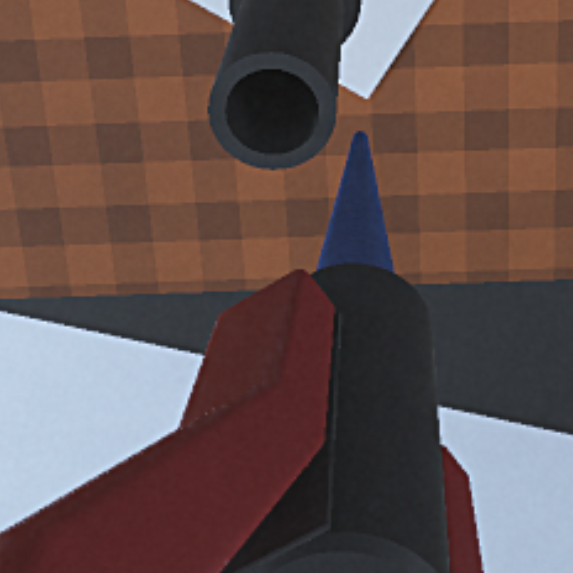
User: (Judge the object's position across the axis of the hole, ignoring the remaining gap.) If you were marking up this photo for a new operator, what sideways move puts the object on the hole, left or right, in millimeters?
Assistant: Left, 14 mm
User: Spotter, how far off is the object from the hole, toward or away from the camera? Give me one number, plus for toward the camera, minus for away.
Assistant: -2 mm
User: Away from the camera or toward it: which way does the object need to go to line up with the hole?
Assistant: toward
